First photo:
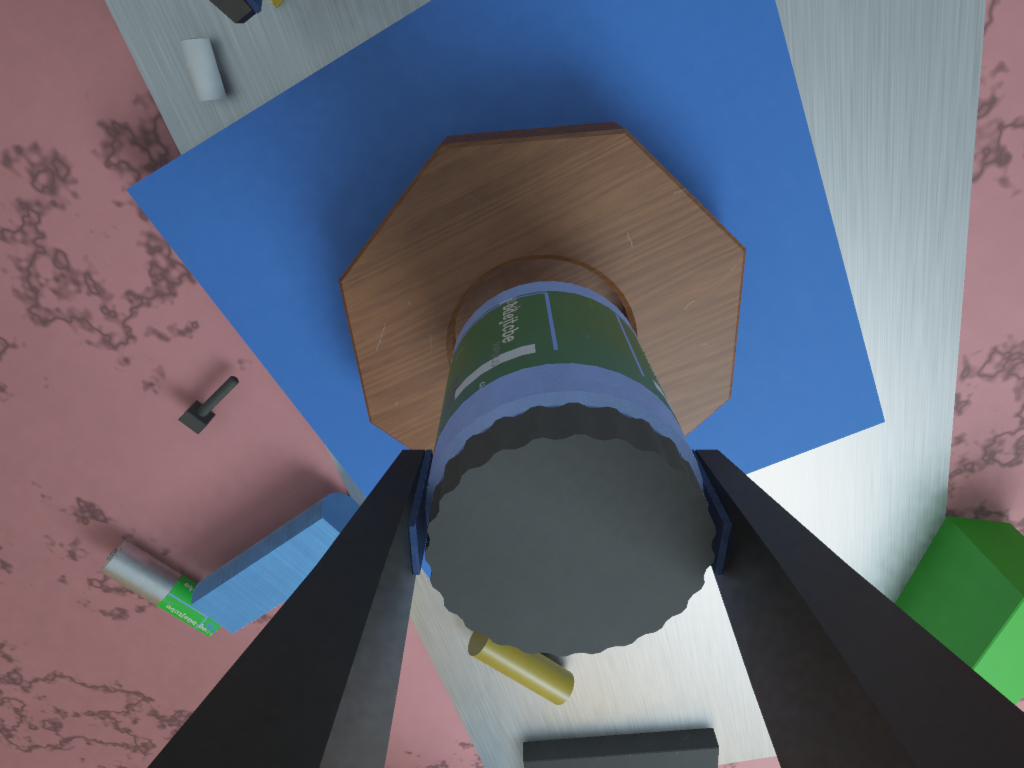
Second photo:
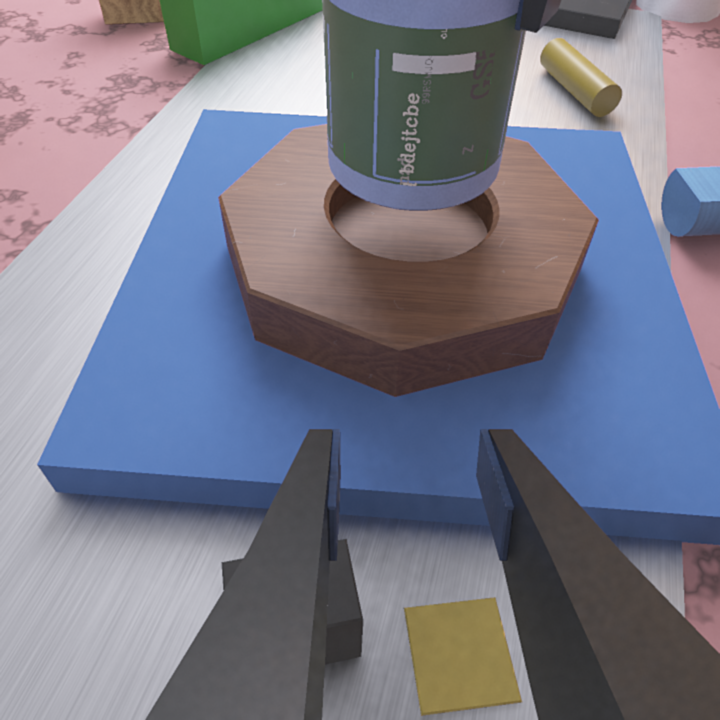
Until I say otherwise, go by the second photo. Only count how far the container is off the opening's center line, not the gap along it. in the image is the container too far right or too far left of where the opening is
too far left
